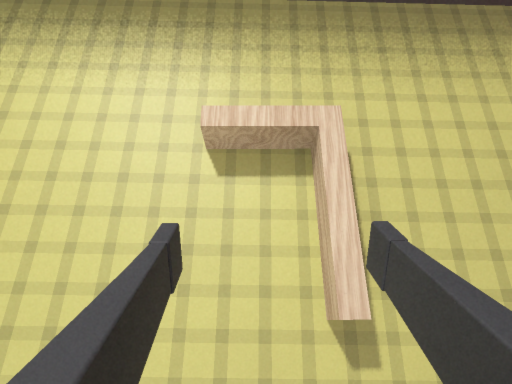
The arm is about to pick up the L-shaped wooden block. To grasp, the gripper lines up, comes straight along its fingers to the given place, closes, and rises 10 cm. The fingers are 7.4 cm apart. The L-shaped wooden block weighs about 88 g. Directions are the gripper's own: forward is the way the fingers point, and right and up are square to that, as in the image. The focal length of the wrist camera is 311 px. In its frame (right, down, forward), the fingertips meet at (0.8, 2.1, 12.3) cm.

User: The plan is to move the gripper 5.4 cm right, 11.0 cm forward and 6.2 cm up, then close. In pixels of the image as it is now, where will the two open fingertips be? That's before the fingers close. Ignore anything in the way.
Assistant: (288, 85) and (397, 85)

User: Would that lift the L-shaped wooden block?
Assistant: No.

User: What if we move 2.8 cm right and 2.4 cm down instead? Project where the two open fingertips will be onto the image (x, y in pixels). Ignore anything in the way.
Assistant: (251, 297) and (426, 295)

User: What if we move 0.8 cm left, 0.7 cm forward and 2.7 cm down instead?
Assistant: (169, 295) and (337, 293)

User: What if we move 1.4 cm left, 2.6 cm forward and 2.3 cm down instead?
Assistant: (167, 264) and (316, 262)

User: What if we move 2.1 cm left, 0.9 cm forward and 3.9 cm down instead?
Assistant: (145, 315) and (306, 312)

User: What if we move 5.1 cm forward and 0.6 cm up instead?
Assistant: (200, 192) and (335, 191)

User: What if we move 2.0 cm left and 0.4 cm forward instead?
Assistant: (133, 242) and (315, 240)

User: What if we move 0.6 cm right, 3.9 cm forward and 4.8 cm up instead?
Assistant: (204, 115) and (361, 115)
